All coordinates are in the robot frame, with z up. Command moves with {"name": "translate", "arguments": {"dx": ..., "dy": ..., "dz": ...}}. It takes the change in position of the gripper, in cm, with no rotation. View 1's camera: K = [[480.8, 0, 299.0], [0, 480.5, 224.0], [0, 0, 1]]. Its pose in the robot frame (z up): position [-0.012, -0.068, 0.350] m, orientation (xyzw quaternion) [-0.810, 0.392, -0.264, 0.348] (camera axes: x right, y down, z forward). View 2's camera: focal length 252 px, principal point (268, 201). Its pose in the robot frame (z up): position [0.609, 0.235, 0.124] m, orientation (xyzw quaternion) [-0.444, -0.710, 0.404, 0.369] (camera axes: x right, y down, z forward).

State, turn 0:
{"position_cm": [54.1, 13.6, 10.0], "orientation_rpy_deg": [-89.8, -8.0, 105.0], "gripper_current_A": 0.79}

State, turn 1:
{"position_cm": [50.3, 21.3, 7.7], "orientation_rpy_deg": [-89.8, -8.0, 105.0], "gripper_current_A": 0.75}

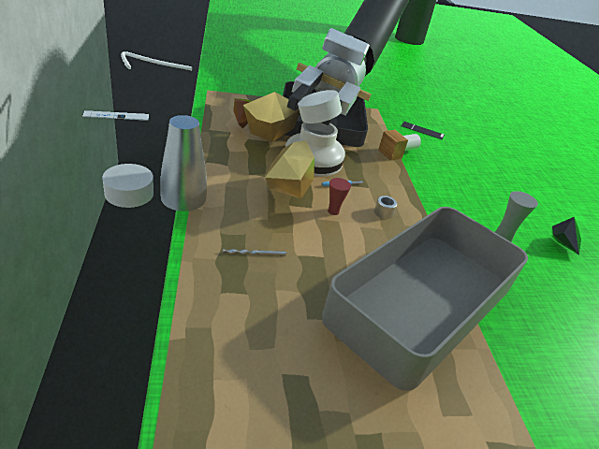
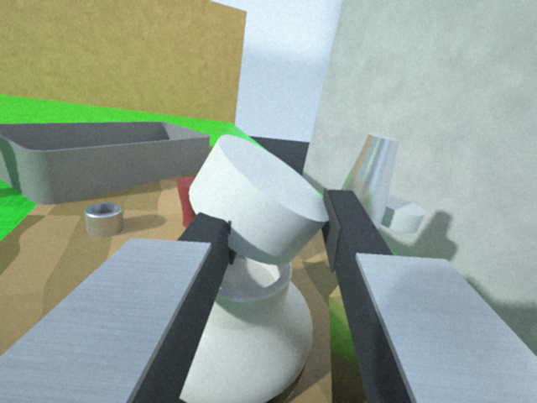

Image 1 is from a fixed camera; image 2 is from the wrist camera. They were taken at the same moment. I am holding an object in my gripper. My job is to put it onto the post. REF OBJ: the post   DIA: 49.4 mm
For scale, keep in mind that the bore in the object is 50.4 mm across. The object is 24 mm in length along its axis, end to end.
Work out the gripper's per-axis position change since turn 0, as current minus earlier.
[-3.8, 7.7, -2.3]

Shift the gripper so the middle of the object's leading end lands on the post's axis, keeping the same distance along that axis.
{"name": "translate", "arguments": {"dx": 0.3, "dy": 0.1, "dz": 0.0}}

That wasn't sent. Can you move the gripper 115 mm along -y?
{"name": "translate", "arguments": {"dx": 0.0, "dy": -11.5, "dz": 0.0}}
